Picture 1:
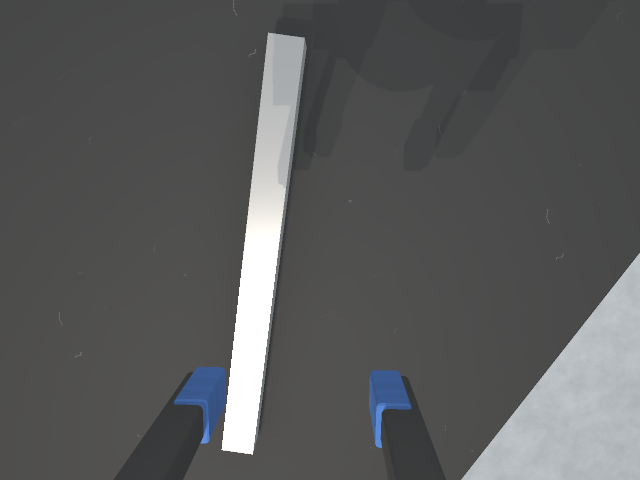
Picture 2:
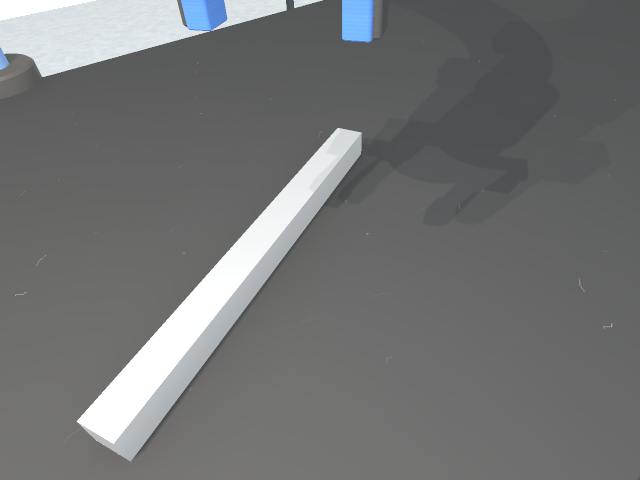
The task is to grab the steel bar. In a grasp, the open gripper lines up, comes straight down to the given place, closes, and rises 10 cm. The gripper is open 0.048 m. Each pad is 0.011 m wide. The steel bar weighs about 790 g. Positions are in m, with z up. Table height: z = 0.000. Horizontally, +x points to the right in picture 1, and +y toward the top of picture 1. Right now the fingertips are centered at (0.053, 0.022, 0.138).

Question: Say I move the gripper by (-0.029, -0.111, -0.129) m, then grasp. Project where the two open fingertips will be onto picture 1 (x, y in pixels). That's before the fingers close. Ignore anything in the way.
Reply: (234, 443) and (305, 444)

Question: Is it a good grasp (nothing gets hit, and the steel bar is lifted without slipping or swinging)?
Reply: No.

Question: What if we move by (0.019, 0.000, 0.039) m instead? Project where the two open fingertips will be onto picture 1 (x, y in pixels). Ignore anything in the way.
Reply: (263, 467) and (461, 471)

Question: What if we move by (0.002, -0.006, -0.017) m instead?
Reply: (242, 379) and (370, 381)

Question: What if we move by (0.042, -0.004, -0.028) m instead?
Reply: (348, 361) and (468, 363)
